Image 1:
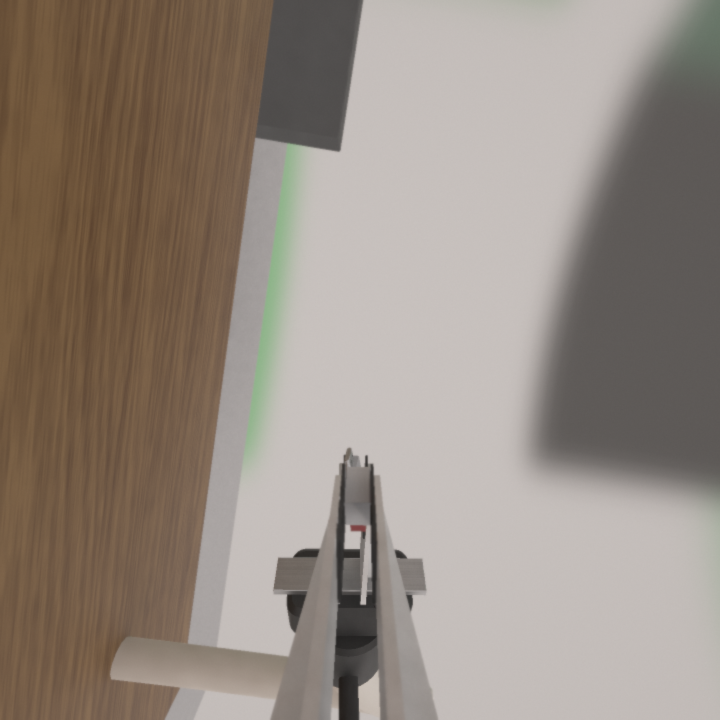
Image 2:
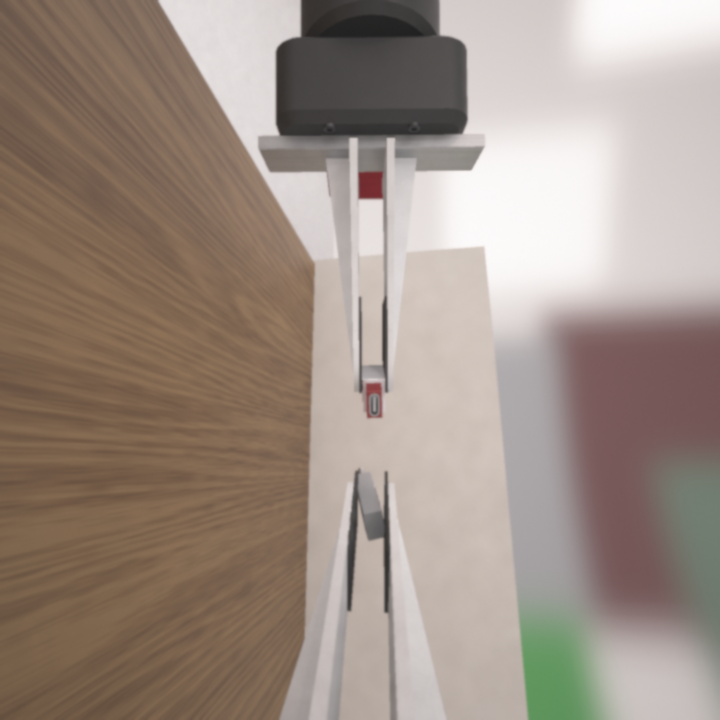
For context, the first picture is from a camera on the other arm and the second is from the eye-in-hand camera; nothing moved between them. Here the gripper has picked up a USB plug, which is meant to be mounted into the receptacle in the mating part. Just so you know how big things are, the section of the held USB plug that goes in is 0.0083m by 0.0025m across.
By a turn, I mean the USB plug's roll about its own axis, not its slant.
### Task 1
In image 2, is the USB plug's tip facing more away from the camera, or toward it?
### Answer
Away
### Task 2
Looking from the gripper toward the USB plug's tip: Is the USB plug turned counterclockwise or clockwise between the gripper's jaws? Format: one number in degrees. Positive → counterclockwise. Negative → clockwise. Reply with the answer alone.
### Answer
9.5
